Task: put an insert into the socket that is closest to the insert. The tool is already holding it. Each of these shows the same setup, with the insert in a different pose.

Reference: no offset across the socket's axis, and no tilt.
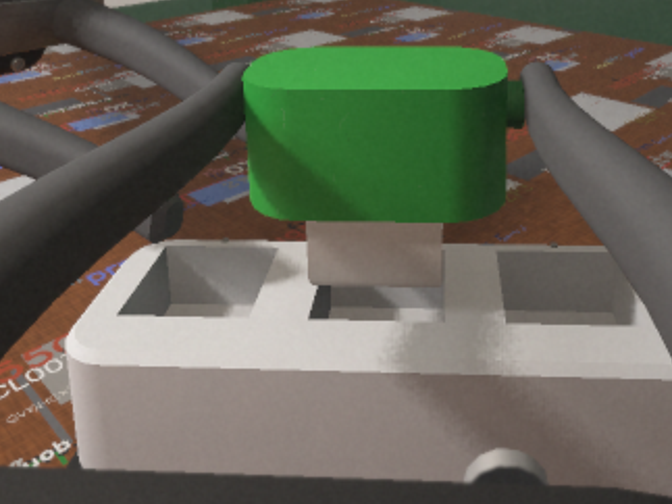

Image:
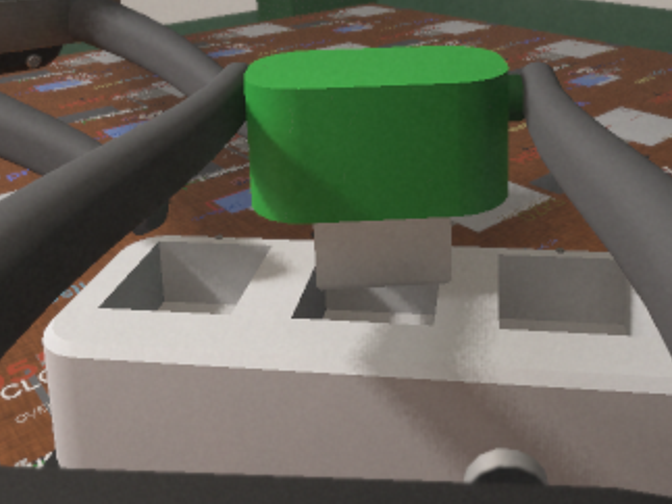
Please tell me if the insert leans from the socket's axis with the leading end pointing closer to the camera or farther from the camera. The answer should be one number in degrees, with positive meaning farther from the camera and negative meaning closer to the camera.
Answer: 0.0
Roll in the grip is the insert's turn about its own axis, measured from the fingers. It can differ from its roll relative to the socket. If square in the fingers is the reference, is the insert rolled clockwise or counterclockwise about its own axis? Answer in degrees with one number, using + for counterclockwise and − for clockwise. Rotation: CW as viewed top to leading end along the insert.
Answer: 6.4
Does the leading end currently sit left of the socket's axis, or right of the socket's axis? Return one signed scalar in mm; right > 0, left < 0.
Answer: 2
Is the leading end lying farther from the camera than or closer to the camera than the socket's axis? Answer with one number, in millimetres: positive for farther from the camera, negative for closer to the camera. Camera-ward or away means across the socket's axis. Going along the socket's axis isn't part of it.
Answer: 6
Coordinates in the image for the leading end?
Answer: [382, 254]
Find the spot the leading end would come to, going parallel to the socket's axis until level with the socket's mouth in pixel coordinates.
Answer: [383, 267]
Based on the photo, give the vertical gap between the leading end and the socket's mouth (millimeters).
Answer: 3 mm

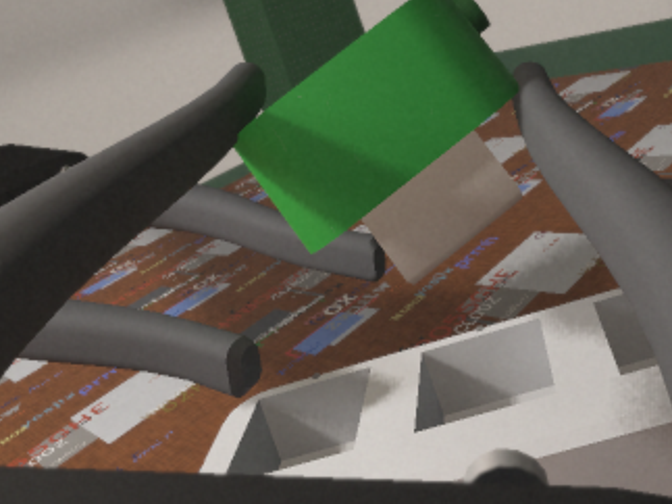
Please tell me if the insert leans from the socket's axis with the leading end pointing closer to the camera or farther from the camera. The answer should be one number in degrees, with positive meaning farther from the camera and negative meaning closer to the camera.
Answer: -10.5
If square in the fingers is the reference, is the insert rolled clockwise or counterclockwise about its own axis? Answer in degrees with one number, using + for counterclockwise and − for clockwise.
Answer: 2.6
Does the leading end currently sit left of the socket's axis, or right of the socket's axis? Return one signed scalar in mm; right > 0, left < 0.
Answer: 7
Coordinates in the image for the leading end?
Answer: [464, 229]
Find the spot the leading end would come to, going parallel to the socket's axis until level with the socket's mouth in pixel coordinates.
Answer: [510, 360]
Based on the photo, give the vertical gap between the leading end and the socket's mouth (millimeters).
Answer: 31 mm
